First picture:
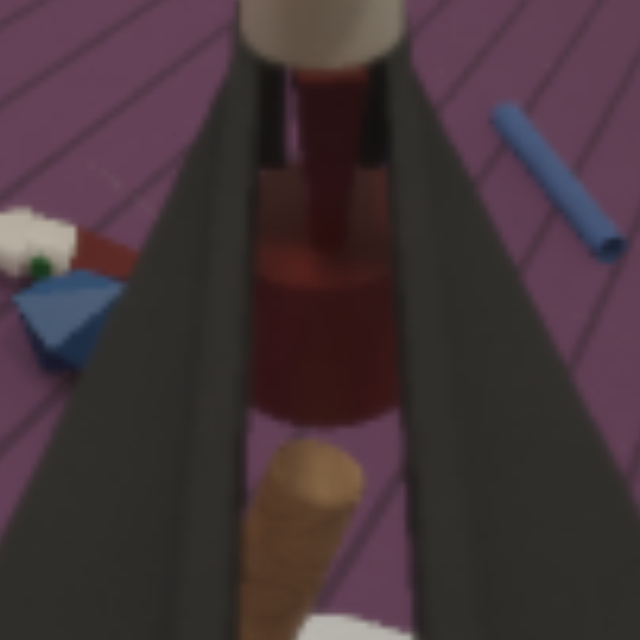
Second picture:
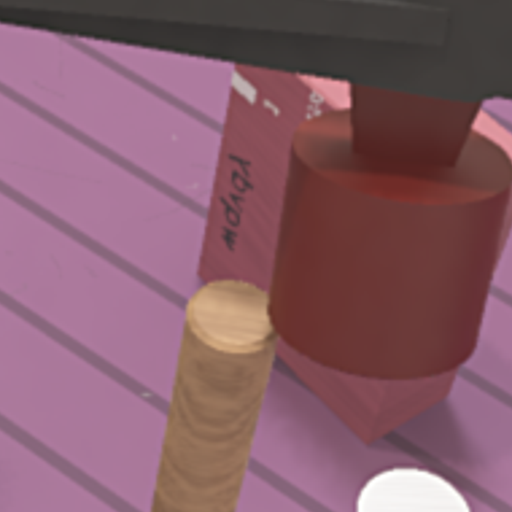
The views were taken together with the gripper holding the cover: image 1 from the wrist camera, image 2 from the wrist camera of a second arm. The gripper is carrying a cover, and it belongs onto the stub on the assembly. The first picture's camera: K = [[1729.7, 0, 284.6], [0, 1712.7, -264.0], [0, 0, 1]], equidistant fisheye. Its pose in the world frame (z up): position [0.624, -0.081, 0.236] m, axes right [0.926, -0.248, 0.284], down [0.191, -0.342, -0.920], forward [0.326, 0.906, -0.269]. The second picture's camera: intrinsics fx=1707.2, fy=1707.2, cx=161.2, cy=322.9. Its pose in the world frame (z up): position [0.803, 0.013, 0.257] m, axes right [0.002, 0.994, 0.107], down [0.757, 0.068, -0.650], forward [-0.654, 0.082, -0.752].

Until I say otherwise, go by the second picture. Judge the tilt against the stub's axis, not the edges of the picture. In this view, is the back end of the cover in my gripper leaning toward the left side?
Yes

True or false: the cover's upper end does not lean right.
true

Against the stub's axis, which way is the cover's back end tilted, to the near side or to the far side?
Far side

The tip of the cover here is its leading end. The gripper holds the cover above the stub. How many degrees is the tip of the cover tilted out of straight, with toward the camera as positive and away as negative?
+18°

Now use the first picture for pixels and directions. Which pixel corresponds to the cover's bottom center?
(325, 361)

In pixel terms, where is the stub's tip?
(319, 468)

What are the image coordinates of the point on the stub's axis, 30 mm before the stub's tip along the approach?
(420, 221)

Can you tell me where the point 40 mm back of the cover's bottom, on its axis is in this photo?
(322, 29)

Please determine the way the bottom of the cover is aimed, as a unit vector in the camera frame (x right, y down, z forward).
[0.02, 0.93, 0.36]

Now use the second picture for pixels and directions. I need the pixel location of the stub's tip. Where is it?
(235, 312)

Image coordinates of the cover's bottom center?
(371, 324)

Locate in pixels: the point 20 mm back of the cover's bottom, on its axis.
(406, 137)

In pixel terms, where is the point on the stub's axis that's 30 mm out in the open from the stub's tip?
(283, 84)

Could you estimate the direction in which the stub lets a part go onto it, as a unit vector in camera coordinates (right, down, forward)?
[-0.11, 0.65, 0.75]

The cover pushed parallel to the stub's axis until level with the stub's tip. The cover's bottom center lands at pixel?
(364, 345)

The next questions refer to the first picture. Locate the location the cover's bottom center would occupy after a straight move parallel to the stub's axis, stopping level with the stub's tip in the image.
(316, 385)

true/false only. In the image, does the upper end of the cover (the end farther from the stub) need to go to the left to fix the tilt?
false

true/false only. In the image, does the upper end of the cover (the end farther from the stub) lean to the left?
true

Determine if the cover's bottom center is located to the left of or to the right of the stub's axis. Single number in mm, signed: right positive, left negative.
-3.5
